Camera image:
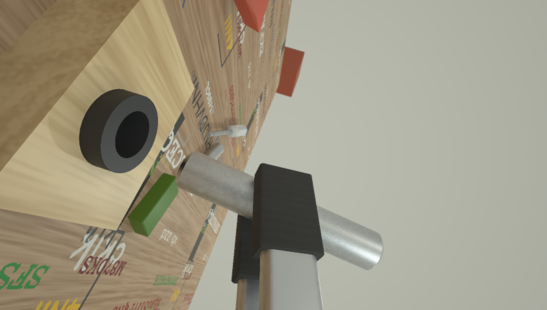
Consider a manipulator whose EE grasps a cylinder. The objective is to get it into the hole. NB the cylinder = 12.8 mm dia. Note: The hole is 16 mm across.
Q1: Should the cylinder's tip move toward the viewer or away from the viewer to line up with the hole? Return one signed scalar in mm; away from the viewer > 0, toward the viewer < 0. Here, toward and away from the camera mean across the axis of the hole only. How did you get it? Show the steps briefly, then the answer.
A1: Tip at (183, 167), hole at (133, 134)
Gap along the axis ≈ 19.8 mm
Pushed straight in, it lands at (126, 148)
Its miss has a component of 1.5 px toward the viewer
Scale that way ≈ 1.94 px/mm
Offset = 1.5 / 1.94 = 0.8 mm
Answer: +0.8
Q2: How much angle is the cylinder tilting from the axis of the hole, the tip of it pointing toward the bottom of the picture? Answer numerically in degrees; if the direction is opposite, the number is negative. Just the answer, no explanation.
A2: -6
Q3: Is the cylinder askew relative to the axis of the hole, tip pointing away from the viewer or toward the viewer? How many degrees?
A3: 8° toward
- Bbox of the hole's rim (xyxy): [115, 111, 149, 158]
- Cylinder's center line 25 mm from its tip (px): (255, 199)
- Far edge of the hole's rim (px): (146, 139)
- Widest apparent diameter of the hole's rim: 49 px
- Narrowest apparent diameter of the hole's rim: 30 px
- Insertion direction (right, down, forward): [-0.95, -0.30, 0.06]
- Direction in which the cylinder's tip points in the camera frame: [-0.91, -0.42, -0.06]
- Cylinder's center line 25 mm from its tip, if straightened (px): (258, 191)
